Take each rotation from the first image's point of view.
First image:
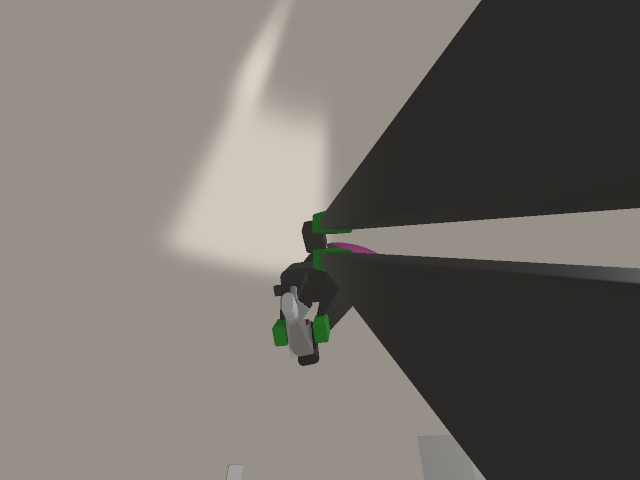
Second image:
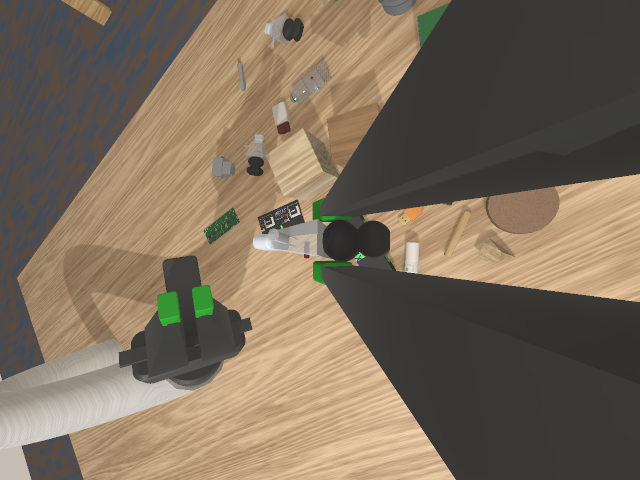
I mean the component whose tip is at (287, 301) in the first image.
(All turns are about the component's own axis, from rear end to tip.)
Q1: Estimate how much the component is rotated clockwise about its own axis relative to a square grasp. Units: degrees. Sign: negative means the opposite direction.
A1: -7
